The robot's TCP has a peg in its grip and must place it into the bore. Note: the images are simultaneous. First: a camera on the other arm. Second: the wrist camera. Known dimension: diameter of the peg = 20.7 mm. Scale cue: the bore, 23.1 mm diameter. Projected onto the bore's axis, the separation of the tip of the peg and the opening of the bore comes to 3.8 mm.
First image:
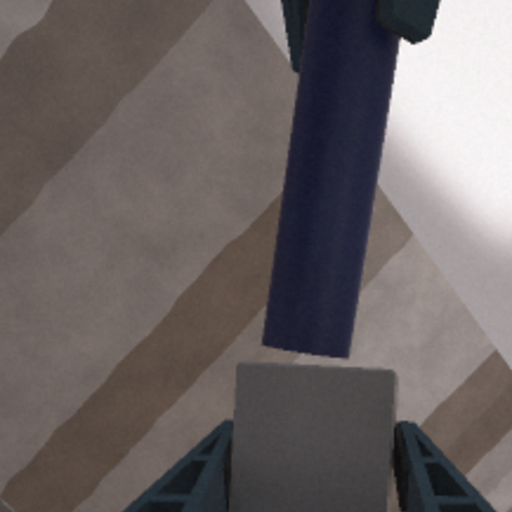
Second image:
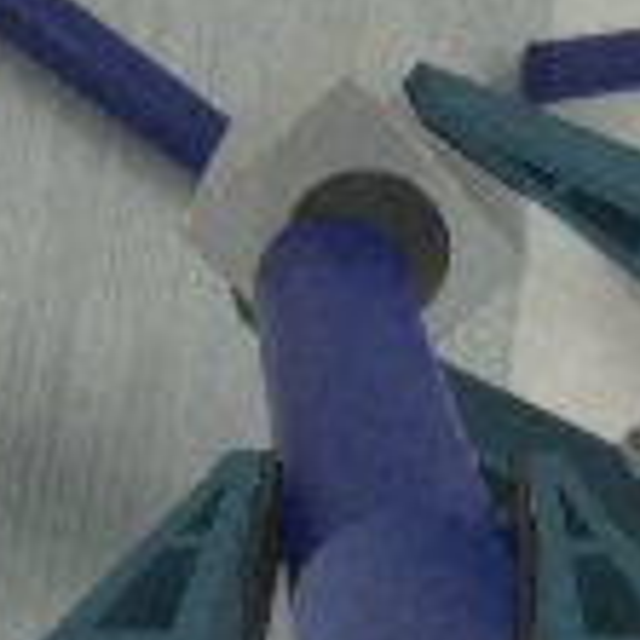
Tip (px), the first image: (305, 351)
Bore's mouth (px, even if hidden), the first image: (331, 368)
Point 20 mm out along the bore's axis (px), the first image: (336, 282)
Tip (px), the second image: (329, 287)
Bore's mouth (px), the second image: (367, 250)
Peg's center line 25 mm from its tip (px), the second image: (346, 355)
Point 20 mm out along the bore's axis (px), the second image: (359, 300)
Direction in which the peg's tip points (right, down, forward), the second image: [-0.17, -0.44, 0.88]
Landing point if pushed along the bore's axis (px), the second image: (331, 277)
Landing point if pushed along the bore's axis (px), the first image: (304, 367)
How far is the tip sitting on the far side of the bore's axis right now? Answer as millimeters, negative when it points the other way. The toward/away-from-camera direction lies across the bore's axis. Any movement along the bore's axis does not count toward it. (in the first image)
1.4
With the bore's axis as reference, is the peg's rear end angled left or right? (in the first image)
Right
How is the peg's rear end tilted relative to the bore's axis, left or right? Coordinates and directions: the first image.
Right
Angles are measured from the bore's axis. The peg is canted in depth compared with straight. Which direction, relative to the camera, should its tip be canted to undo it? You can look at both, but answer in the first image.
Toward the camera
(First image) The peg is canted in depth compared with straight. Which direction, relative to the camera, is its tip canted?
Away from the camera
